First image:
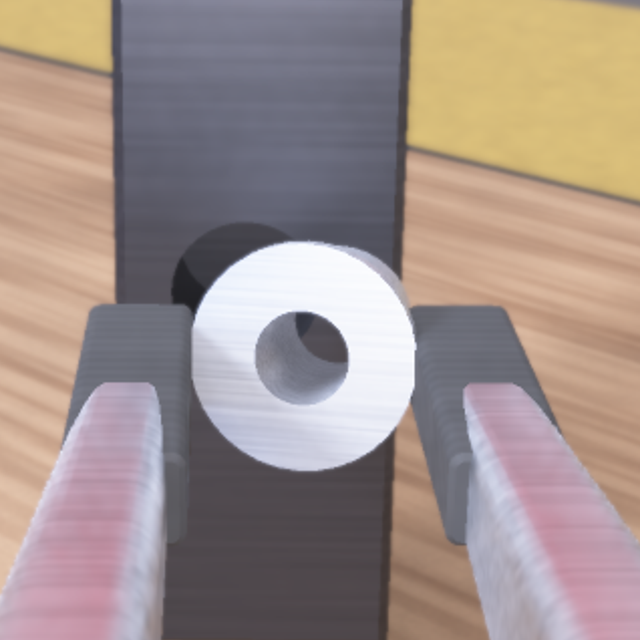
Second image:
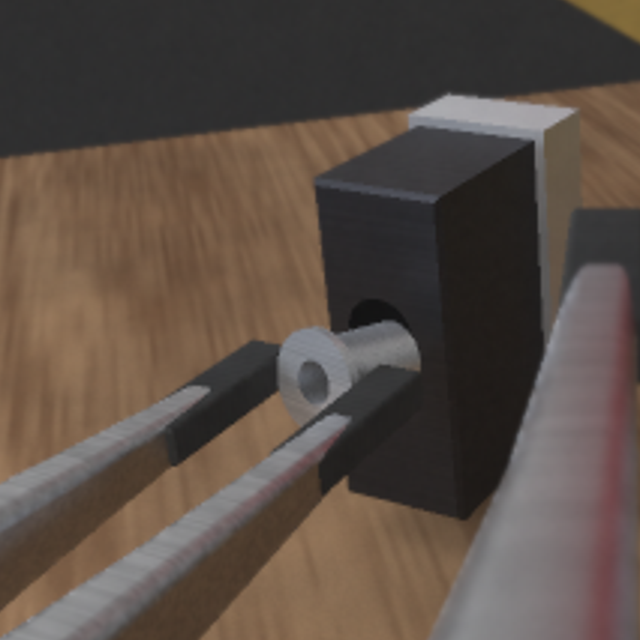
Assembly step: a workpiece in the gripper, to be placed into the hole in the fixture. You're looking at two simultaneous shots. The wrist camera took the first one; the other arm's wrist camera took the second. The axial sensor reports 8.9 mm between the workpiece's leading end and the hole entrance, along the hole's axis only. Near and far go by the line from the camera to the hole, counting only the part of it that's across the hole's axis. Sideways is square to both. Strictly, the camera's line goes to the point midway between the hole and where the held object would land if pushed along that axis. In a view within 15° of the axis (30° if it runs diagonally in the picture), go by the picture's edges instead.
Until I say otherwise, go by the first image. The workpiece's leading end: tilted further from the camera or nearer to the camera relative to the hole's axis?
Further

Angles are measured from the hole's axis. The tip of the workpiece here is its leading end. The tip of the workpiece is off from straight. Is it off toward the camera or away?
away

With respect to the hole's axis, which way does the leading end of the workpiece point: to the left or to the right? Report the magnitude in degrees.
Right, 11.0 degrees

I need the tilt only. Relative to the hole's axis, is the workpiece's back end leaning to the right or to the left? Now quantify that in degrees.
Left, 11.0 degrees
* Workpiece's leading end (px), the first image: (337, 321)
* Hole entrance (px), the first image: (245, 293)
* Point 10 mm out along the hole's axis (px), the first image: (244, 327)
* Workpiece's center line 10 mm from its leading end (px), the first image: (319, 339)
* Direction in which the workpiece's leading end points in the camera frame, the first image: [0.19, -0.14, 0.97]
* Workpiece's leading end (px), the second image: (392, 358)
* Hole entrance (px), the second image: (380, 333)
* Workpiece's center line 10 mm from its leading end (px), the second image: (353, 370)
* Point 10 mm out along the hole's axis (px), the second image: (350, 354)
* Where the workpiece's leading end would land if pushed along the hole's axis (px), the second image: (418, 338)
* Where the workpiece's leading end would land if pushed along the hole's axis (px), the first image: (333, 290)
